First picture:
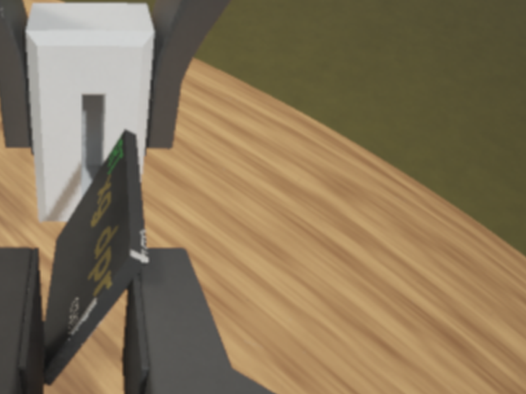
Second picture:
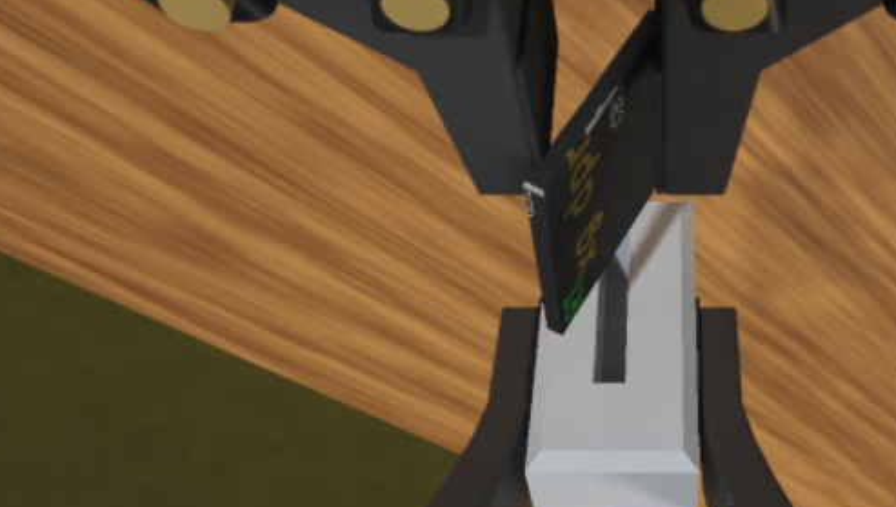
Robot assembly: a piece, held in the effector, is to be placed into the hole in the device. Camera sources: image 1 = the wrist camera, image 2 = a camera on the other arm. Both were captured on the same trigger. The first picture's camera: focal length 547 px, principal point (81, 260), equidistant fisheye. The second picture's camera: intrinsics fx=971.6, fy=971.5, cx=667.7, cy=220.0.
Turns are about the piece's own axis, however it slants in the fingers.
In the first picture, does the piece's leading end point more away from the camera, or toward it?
Away
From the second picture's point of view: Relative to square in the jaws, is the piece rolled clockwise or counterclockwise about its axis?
Clockwise
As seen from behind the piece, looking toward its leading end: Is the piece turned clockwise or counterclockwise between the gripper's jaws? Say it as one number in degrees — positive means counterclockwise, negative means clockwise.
-27
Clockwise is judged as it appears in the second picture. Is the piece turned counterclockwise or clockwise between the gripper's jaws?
Clockwise
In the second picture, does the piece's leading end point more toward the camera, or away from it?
Away
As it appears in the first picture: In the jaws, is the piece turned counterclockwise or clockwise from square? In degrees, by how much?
Clockwise, 27°
